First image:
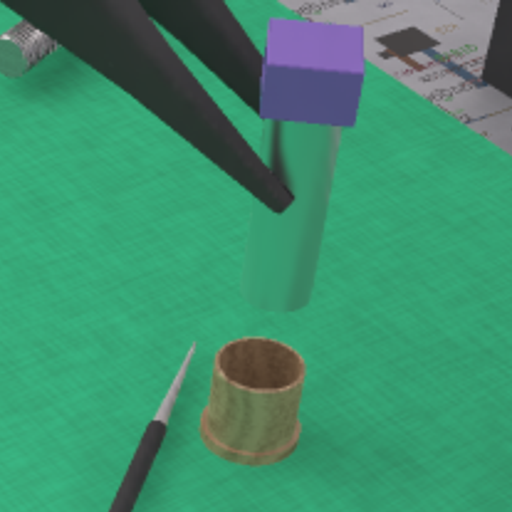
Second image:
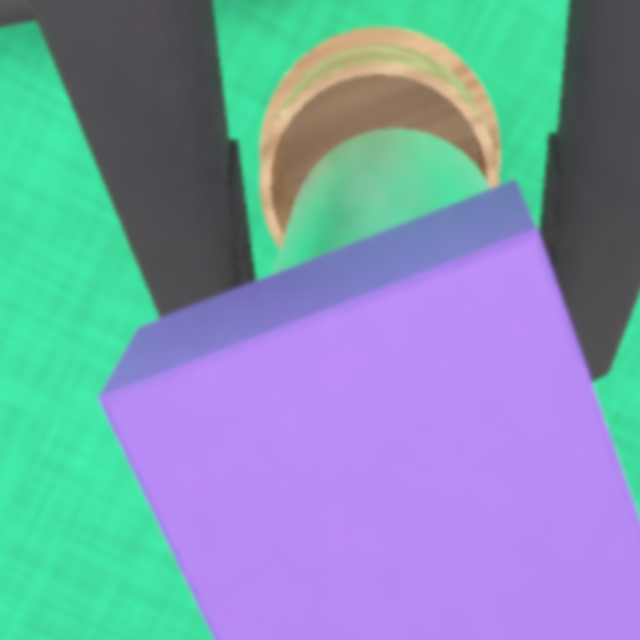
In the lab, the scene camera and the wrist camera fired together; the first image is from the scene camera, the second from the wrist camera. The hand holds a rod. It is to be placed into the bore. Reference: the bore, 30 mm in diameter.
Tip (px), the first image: [275, 290]
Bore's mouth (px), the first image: [260, 364]
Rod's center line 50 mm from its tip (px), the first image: [297, 161]
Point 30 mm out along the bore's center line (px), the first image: [271, 293]
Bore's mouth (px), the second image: [379, 186]
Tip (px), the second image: [395, 236]
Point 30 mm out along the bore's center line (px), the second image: [377, 231]
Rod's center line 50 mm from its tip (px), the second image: [396, 353]
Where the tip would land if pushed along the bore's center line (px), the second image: [394, 190]
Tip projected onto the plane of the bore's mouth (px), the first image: [264, 361]
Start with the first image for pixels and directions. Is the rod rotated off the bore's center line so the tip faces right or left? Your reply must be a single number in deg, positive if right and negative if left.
0.0
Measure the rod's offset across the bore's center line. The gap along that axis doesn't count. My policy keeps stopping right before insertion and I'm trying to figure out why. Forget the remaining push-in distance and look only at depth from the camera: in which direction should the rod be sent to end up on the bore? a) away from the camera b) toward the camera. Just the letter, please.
b
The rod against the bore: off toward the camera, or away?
away
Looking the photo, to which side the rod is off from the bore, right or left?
Right
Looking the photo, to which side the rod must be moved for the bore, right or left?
Left
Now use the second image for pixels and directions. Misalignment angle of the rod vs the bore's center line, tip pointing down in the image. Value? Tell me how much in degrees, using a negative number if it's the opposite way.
0.0
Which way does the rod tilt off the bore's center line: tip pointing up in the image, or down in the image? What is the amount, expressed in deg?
0.0°
